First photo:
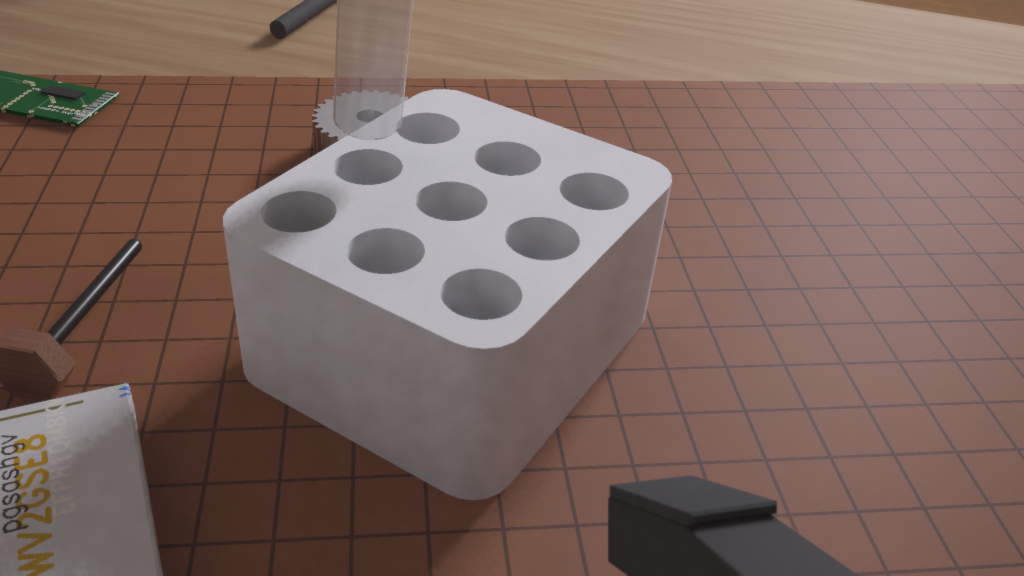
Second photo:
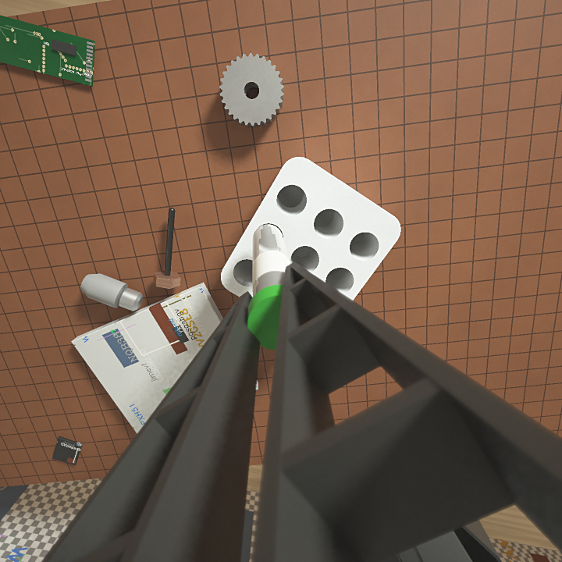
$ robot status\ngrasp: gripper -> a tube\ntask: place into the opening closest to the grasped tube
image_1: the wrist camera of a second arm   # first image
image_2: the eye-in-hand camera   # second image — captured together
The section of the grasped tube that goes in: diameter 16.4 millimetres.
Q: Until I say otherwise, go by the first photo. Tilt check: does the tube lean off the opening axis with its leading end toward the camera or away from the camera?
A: away

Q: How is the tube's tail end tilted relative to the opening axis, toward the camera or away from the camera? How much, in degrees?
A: toward, 6 degrees

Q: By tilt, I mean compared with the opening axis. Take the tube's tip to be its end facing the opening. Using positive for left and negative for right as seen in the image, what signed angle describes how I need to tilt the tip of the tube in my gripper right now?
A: -4°

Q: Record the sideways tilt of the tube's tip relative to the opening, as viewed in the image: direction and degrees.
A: Left, 4°

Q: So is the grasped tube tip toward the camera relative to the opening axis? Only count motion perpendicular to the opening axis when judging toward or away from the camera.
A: no

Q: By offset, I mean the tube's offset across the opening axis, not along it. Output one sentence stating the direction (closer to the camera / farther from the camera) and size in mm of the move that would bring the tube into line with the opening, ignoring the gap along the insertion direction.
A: Move it 2 mm closer to the camera.
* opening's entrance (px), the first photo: (368, 166)
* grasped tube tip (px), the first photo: (367, 122)
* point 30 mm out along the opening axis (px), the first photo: (364, 52)
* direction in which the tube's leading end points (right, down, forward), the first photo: [-0.15, 0.73, 0.67]
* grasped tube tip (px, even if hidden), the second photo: (267, 238)
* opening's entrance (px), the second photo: (268, 238)
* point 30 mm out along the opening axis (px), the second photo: (265, 250)
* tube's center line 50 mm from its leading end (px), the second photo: (272, 273)
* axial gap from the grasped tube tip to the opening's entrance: 11 mm
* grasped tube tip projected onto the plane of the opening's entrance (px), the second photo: (268, 234)
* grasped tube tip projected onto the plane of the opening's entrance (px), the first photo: (368, 162)

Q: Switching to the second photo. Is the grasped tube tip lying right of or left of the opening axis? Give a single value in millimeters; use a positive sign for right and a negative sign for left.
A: 0
